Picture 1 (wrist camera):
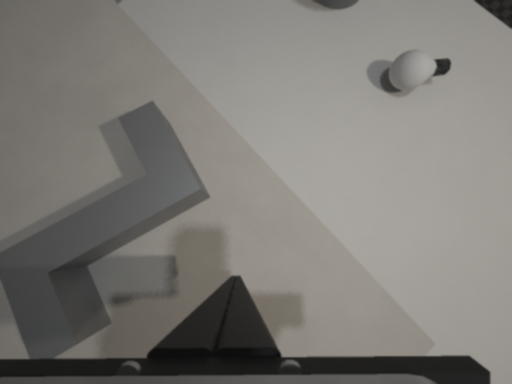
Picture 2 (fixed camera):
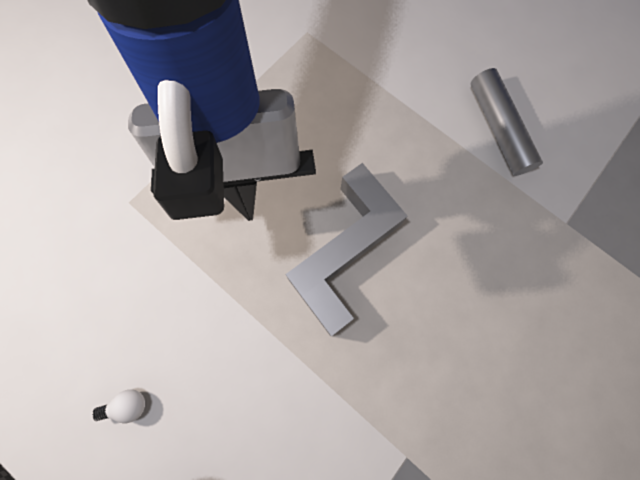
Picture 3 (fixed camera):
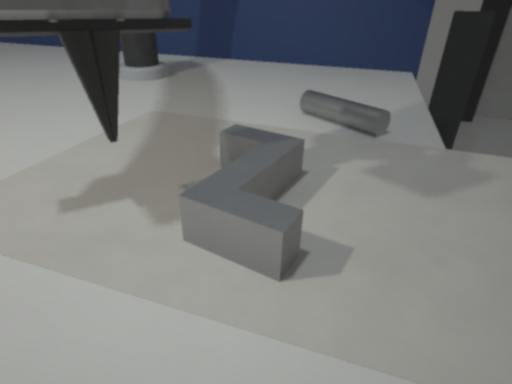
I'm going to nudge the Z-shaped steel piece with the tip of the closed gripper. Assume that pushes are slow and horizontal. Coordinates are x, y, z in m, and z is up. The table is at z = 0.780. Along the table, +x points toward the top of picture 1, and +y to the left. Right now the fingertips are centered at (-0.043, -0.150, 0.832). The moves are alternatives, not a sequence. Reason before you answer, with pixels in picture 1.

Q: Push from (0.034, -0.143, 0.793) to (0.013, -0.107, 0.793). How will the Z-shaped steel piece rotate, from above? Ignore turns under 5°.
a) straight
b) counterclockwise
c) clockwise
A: Center of mass: (114, 223)
Path: (232, 162) to (179, 191)
Looking along the push, its line passes 0.001 m left of the center of mass.
That leaves almost no lever to turn it.
Answer: a

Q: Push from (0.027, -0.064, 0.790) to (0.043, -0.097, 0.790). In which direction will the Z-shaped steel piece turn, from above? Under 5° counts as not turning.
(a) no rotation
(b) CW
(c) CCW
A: Center of mass: (114, 223)
Path: (121, 172) to (169, 151)
Looking along the push, its line passes 0.034 m left of the center of mass.
Pushing on the left turns it clockwise.
Answer: b
